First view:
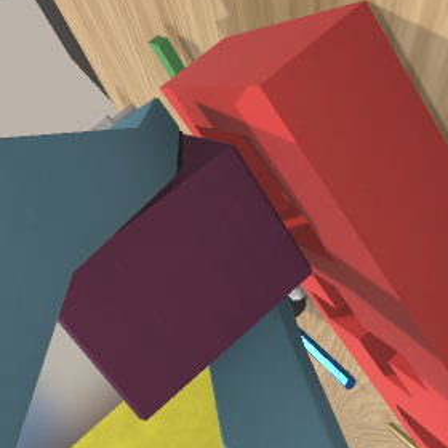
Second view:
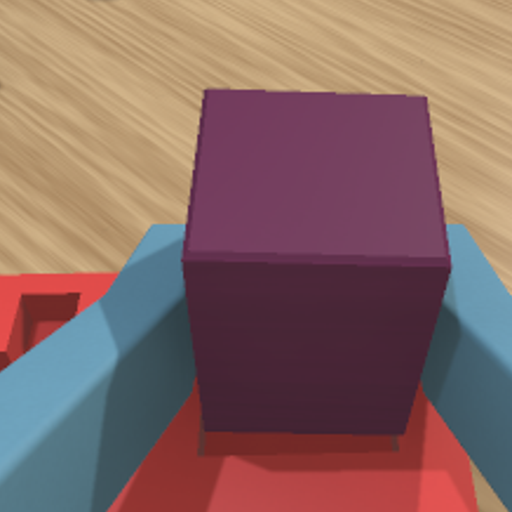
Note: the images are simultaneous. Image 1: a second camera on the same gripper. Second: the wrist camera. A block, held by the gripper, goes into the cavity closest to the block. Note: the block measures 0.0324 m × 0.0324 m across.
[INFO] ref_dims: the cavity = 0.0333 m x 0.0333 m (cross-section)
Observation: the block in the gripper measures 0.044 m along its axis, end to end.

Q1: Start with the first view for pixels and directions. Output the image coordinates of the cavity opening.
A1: [258, 188]
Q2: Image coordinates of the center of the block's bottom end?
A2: [240, 194]
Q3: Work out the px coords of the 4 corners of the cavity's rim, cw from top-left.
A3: [193, 125], [248, 136], [338, 266], [266, 226]
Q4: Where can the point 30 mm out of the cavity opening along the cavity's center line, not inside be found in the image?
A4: [154, 277]
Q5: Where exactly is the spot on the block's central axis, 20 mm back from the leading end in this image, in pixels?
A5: [169, 251]
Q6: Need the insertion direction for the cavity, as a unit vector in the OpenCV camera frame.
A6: [0.77, -0.62, 0.18]
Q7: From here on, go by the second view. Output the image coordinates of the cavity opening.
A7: [296, 370]
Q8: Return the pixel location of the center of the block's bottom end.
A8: [304, 353]
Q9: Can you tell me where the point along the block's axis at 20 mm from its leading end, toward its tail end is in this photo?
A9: [309, 280]
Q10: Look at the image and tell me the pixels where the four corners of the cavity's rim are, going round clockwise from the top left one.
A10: [208, 300], [381, 296], [399, 451], [197, 456]
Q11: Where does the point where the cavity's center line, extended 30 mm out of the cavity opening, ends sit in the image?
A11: [294, 254]
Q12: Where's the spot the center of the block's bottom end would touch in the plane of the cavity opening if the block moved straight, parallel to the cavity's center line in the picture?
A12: [304, 366]
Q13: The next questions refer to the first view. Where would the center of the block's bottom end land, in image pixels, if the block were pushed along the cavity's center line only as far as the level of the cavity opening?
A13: [253, 183]
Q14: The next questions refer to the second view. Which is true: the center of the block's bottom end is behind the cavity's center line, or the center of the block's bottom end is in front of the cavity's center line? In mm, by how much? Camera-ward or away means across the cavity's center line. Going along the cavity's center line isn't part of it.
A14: Behind, 0.9 mm
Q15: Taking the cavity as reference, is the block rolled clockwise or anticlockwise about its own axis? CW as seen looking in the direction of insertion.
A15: Clockwise
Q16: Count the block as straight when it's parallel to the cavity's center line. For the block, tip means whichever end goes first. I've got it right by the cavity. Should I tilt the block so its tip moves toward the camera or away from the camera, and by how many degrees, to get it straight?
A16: Tip toward the camera, 2°
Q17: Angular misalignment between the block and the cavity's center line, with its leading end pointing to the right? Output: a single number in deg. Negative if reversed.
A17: -2
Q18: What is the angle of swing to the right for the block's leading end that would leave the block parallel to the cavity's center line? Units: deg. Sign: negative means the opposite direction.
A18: 2
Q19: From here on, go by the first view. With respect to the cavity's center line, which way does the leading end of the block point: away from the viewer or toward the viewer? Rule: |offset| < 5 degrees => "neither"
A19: neither
